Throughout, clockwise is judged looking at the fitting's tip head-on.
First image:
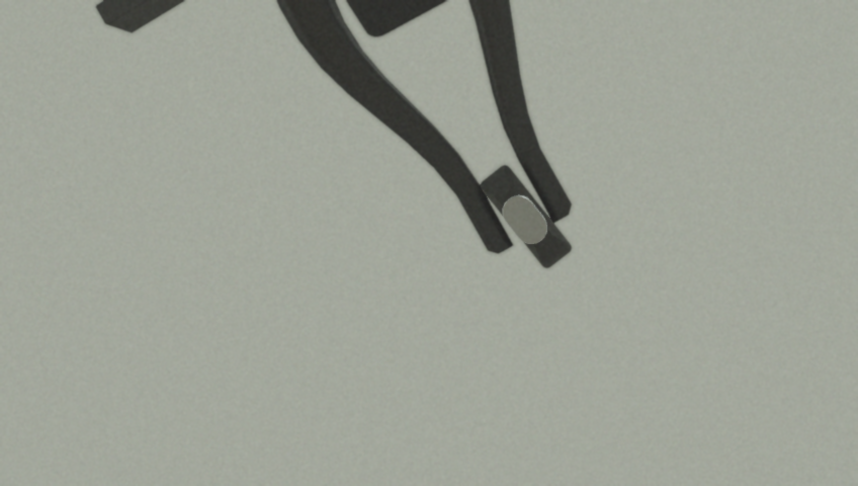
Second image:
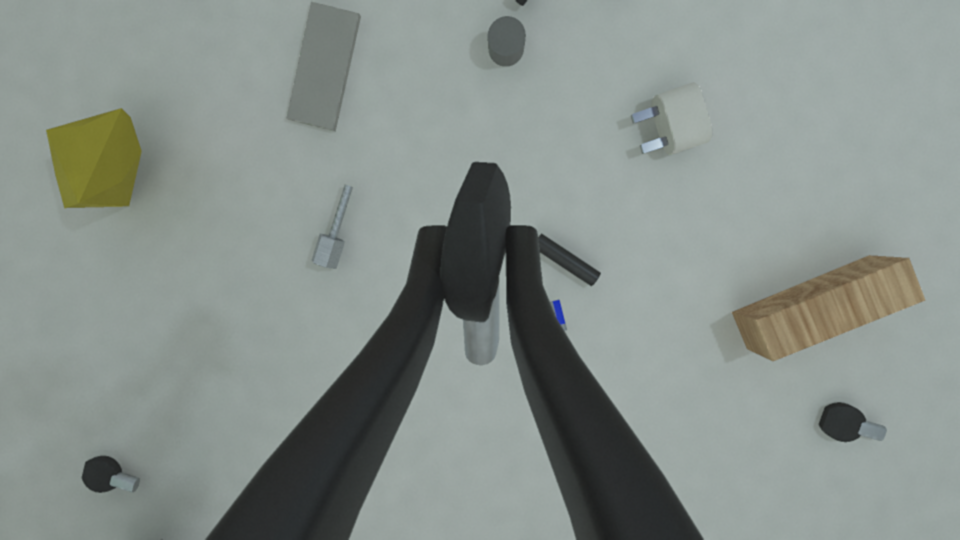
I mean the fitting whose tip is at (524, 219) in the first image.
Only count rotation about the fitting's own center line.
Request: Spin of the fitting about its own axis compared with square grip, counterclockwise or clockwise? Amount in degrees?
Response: counterclockwise, 9.0°
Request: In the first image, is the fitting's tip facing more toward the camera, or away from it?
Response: toward
